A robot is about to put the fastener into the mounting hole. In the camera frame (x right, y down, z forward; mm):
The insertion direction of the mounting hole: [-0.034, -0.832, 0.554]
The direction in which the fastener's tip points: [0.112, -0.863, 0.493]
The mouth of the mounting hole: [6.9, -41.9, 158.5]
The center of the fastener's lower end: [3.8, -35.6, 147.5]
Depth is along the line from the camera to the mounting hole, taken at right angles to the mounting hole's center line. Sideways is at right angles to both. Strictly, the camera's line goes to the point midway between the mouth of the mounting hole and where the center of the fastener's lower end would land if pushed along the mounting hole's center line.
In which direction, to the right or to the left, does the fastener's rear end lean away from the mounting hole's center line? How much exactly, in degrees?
left, 9°

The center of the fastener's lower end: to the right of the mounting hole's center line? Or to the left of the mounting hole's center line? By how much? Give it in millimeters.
left, 3.0 mm

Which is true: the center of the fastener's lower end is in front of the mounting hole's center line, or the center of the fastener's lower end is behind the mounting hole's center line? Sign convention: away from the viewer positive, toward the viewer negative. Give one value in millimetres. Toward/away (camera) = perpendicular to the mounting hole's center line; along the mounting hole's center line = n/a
-5.9

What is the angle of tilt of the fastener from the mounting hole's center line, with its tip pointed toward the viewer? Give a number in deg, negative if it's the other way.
3
